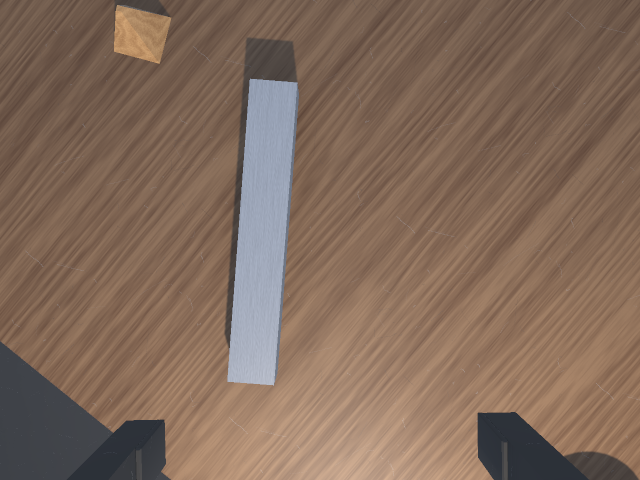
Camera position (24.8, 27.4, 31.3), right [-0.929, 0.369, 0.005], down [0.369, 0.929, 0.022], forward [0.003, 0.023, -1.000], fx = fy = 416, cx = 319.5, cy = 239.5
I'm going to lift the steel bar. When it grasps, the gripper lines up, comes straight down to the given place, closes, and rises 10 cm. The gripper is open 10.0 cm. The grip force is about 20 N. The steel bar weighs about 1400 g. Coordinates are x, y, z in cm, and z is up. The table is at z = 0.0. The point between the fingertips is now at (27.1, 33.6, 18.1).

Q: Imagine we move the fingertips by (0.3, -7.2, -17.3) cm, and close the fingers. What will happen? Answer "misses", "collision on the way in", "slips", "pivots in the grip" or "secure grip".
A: secure grip
